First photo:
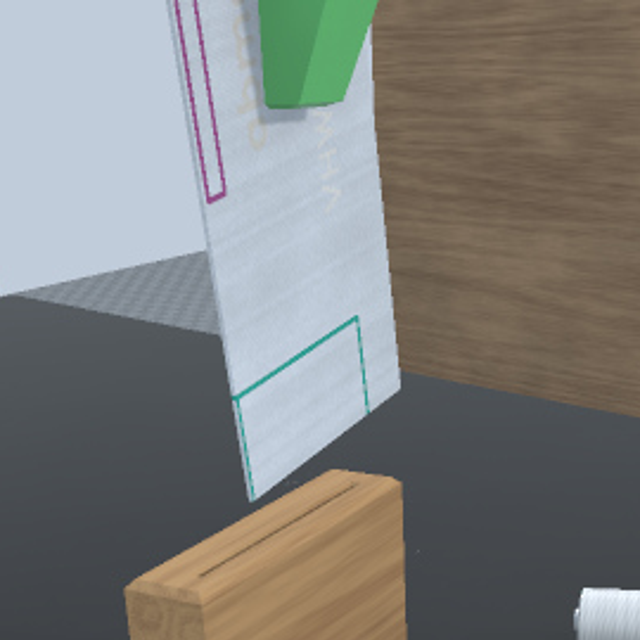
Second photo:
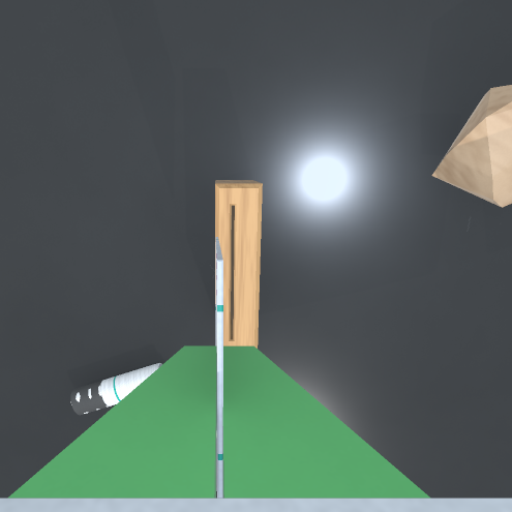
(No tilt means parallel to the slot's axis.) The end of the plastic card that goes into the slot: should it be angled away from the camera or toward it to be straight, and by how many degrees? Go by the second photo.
Toward the camera, 7.0°

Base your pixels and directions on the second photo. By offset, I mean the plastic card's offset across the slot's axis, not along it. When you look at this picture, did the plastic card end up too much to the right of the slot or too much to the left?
left

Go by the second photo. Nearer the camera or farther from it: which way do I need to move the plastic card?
Nearer the camera.

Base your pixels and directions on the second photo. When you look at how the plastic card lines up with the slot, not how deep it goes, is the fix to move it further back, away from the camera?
No
